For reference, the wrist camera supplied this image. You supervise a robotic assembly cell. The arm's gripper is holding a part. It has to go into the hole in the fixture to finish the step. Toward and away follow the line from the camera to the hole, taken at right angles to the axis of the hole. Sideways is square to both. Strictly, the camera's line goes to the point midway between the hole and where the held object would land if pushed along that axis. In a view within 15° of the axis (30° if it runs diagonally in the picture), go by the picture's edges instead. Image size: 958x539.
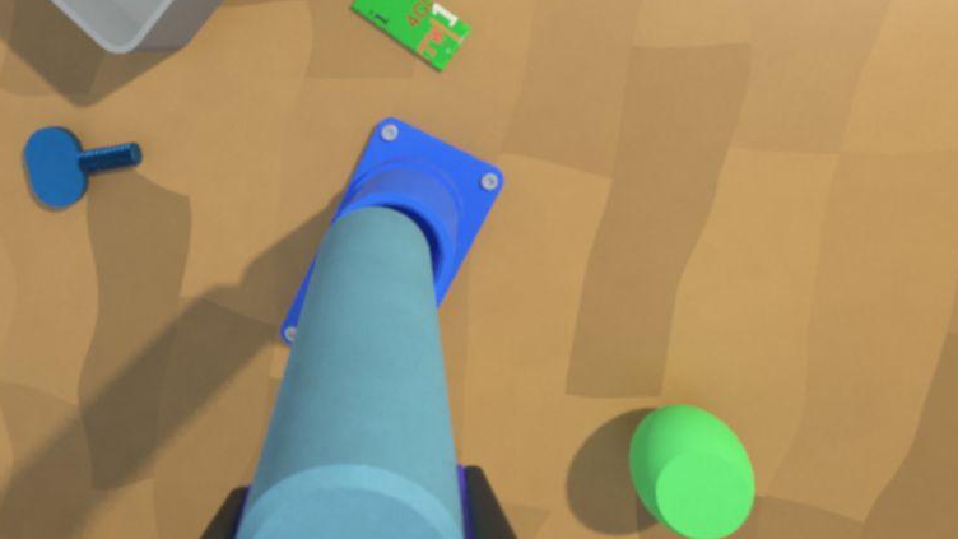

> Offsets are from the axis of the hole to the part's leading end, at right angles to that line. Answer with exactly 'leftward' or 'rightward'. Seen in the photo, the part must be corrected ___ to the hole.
rightward

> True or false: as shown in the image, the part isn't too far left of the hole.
False

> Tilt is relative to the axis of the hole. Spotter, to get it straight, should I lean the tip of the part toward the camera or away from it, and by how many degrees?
Away from the camera, 2°

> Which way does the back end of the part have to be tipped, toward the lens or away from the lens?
Toward the lens

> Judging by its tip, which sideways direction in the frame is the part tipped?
Left

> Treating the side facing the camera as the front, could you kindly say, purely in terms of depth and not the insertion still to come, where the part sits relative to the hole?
In front of it
